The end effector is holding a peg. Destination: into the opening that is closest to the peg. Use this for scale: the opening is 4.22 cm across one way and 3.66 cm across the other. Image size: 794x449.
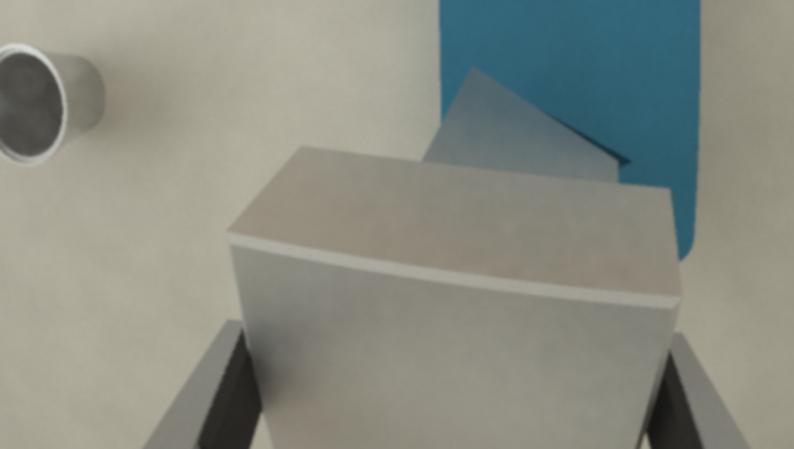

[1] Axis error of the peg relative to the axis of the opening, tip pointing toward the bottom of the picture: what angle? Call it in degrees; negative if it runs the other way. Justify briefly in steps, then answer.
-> Tip at [519, 148]
50 mm back along its center line: [484, 274]
If it were straight, that would be at [523, 204]
The difference has a component of 74.1 px toward the bottom of the picture
At about 5.43 px/mm, that's 74.1 / 5.43 = 13.6 mm
Its back end leans asin(13.6 / 50) = 16° that way, so its tip points toward the top of the picture
Final answer: -16

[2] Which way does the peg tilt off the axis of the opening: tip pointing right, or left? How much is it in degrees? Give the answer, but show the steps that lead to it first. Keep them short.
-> Tip at [519, 148]
50 mm back along its center line: [484, 274]
If it were straight, that would be at [523, 204]
The difference has a component of 38.6 px left
At about 5.77 px/mm, that's 38.6 / 5.77 = 6.7 mm
Its back end leans asin(6.7 / 50) = 8° that way, so its tip points right
Final answer: right, 8°

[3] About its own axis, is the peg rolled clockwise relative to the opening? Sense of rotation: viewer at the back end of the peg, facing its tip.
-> yes

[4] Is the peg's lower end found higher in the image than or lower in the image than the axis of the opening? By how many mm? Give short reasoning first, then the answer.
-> Tip at [519, 148], opening at [540, 163]
Gap along the axis ≈ 13.3 mm
Pushed straight in, it lands at [518, 139]
Its miss has a component of 24.0 px toward the top of the picture
Scale that way ≈ 3.78 px/mm
Offset = 24.0 / 3.78 = 6.3 mm
Final answer: higher, 6.3 mm

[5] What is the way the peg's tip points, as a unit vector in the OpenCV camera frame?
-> [0.18, -0.34, 0.92]

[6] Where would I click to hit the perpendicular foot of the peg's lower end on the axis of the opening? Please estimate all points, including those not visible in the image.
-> [542, 174]

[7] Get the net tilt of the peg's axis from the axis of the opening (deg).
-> 18°
